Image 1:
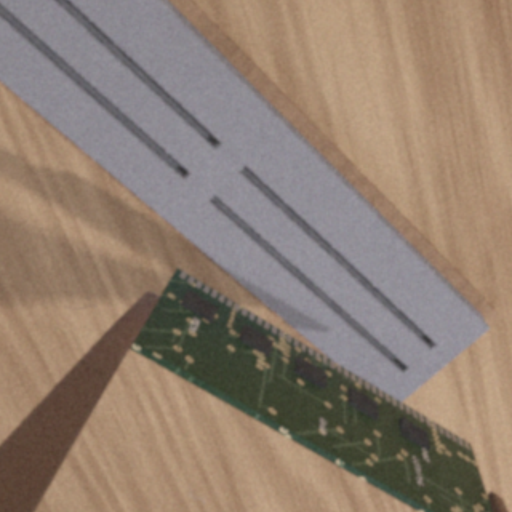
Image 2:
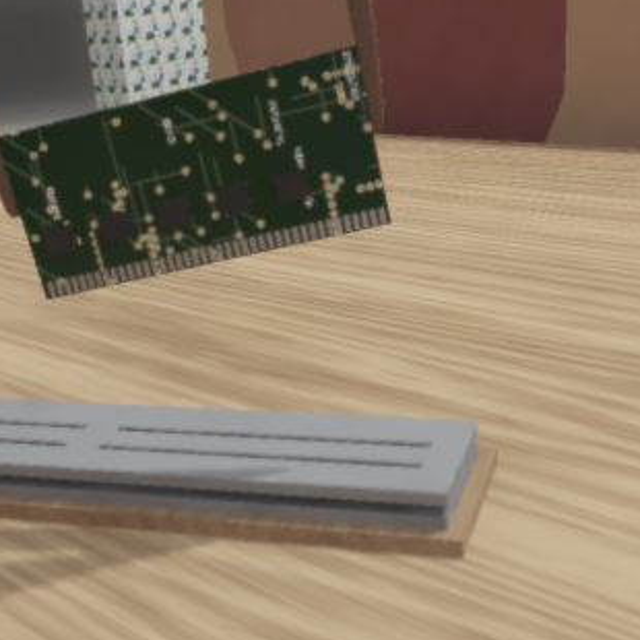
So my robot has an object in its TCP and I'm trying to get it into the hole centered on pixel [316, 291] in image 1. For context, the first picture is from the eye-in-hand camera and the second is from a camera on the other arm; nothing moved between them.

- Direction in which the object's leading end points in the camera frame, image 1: [-0.05, -0.30, 0.95]
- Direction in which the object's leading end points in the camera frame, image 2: [0.24, 0.91, 0.34]
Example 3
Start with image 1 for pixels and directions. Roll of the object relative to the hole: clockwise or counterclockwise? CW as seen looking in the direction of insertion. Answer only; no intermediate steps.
Counterclockwise
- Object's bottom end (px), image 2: (213, 262)
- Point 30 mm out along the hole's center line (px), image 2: (238, 338)
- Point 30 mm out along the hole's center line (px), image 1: (327, 344)
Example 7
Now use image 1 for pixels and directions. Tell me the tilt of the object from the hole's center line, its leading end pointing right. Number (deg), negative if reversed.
5
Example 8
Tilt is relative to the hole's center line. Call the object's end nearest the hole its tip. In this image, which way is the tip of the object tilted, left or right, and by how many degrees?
Right, 5 degrees
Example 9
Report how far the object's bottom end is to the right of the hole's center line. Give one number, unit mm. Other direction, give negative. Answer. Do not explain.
-0.4
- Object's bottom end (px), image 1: (329, 362)
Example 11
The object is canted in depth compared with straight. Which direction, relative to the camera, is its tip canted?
Away from the camera
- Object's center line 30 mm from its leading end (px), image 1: (329, 431)
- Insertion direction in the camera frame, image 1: [-0.16, -0.40, 0.90]
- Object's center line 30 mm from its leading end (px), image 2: (180, 132)
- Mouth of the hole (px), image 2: (249, 455)
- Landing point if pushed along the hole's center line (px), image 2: (233, 448)
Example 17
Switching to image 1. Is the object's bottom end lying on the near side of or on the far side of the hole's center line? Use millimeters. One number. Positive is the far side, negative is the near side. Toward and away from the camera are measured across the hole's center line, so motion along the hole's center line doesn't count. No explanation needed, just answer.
-6.2
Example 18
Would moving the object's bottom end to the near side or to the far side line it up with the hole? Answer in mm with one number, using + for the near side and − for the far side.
-6.2
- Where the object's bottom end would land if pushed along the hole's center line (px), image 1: (311, 273)
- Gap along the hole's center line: 47.4 mm
